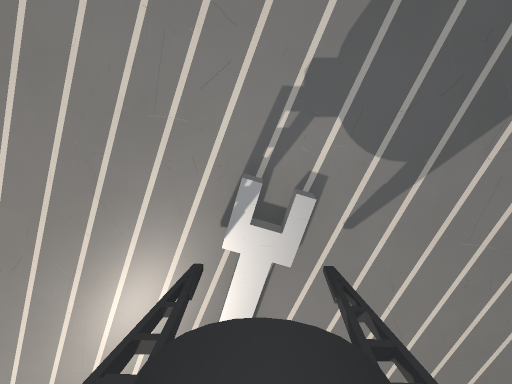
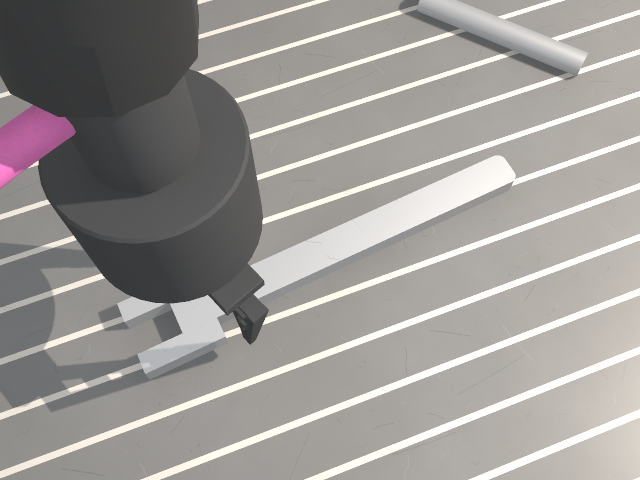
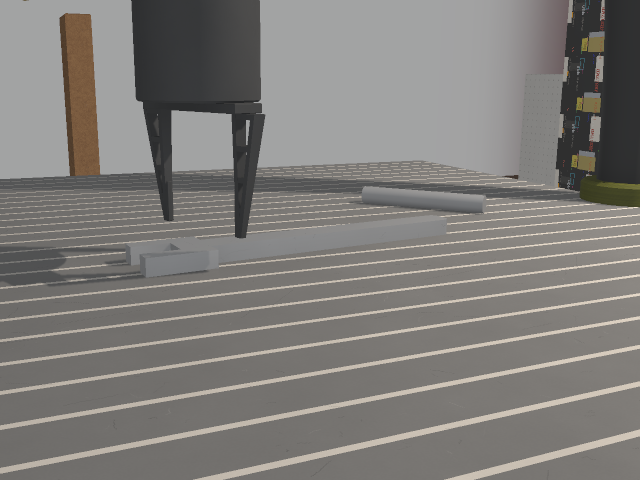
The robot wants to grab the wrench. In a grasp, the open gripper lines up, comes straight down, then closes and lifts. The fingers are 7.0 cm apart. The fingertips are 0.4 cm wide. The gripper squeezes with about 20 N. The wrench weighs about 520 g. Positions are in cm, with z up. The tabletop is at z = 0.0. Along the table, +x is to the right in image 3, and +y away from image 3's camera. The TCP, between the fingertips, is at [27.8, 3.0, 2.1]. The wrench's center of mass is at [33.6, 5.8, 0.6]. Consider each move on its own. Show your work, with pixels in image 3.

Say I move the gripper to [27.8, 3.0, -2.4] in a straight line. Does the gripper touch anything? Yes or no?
Path of the gripper's tip: [202, 228] to [204, 294]
Height above the table: 2.1 cm to -2.4 cm
After 2.2 cm, a finger hits the table at [169, 251].
Answer: Yes

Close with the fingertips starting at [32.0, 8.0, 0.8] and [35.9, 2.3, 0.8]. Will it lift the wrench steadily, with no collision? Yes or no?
Open fingertips: [271, 232] and [326, 251]
Their height above the table: 0.8 cm
Way in: clear.
The fingers overlap it by 0.4 cm from their tips.
Width at the pads: 2.0 cm
Once gripped, the pads press on it about 5° from head-on.
Weight: about 520 g
Center of mass: [291, 241], 0.1 cm horizontally from the middle of where it's gripped
The pads can hold that.
Answer: Yes

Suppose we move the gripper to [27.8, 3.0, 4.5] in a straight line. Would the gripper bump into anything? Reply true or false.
Path of the gripper's tip: [202, 228] to [201, 190]
Height above the table: 2.1 cm to 4.5 cm
Nothing is in the way.
Answer: false
